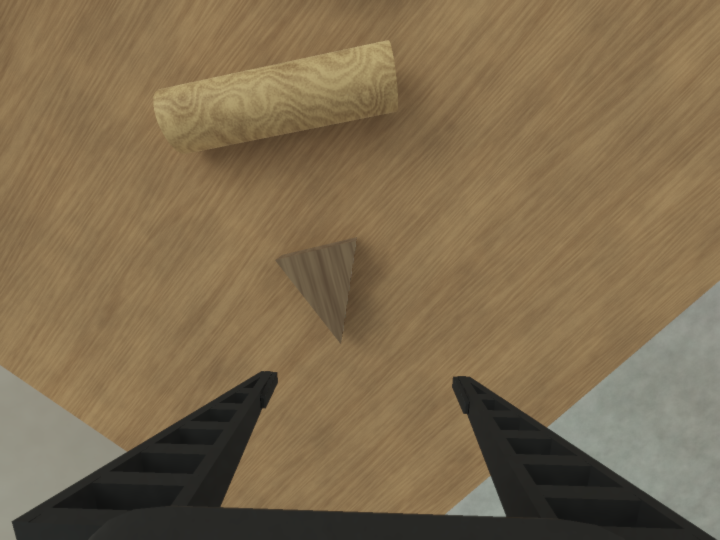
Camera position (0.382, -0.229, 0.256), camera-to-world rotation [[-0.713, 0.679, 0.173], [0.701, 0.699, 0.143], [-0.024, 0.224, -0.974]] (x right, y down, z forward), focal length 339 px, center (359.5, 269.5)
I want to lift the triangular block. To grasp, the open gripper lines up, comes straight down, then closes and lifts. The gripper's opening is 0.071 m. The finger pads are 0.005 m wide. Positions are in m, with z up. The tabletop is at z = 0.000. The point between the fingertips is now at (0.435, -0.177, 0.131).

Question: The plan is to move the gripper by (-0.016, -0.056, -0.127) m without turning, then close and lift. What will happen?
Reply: The fingers miss it, and close on air.

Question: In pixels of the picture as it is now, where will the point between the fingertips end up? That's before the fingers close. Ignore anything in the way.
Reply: (329, 224)

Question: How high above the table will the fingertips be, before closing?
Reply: 0.005 m

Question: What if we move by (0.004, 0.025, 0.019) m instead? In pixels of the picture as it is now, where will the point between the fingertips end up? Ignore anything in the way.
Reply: (403, 459)

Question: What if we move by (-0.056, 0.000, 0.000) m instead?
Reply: (469, 287)

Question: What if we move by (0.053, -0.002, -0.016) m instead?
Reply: (283, 427)

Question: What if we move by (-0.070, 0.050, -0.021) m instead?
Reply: (553, 330)

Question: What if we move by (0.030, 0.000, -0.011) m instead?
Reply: (318, 406)

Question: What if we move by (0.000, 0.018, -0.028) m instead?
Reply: (390, 372)

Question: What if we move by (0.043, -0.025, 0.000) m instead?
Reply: (249, 403)

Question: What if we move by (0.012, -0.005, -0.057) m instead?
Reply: (343, 333)
